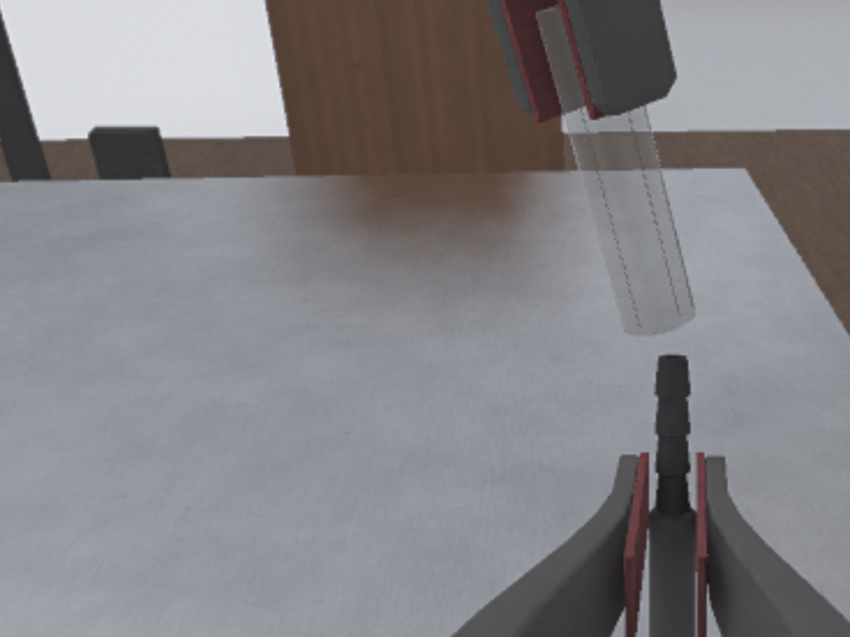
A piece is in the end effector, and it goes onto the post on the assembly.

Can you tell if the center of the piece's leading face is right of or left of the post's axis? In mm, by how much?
2 mm left
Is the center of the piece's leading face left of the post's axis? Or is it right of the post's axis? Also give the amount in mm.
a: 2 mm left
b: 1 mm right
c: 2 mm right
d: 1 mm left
a
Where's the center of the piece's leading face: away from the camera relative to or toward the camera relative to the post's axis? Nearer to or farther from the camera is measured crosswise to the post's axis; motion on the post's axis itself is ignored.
Toward
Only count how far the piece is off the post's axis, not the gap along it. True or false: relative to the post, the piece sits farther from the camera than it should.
False
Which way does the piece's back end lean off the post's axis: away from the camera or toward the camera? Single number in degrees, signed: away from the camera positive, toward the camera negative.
-11
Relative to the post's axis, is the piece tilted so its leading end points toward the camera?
No
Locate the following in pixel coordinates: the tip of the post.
(672, 357)
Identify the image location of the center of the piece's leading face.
(659, 322)
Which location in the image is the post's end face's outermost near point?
(672, 359)
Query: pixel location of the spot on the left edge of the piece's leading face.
(623, 330)
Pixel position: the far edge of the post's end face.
(672, 354)
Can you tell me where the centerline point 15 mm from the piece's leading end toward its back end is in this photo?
(633, 221)
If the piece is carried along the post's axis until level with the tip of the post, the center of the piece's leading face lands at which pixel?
(660, 363)
